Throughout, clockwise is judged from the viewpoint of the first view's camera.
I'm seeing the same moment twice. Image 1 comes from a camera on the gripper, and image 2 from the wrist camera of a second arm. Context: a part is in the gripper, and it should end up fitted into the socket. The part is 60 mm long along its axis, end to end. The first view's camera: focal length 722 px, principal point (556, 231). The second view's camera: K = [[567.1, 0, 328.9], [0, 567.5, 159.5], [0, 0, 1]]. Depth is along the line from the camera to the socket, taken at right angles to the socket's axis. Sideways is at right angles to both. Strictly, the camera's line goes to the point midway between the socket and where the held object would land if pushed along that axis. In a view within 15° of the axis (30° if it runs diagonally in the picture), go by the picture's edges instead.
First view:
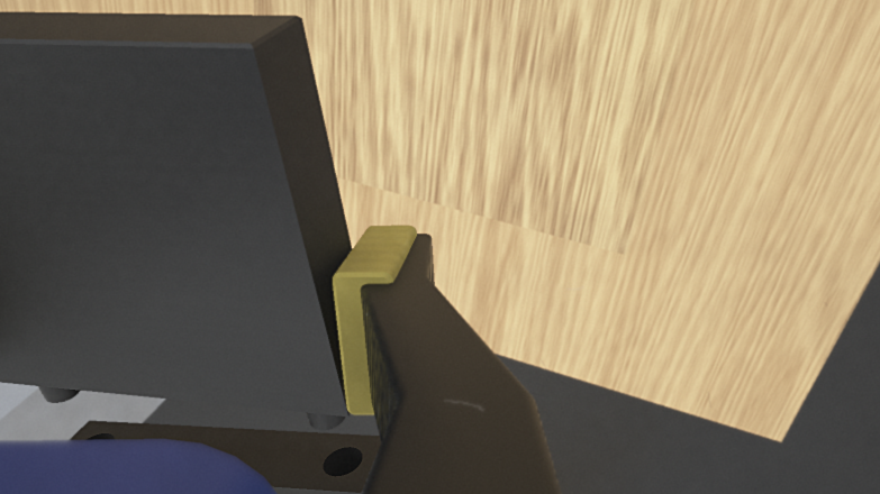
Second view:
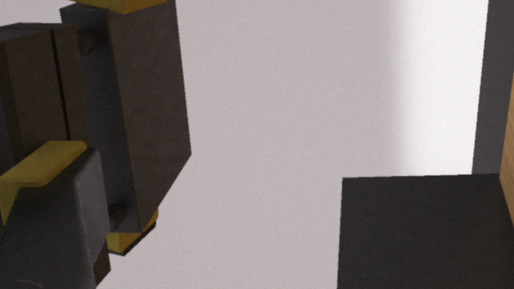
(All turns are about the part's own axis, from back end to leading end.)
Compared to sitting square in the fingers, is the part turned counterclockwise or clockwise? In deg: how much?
9.8 degrees clockwise
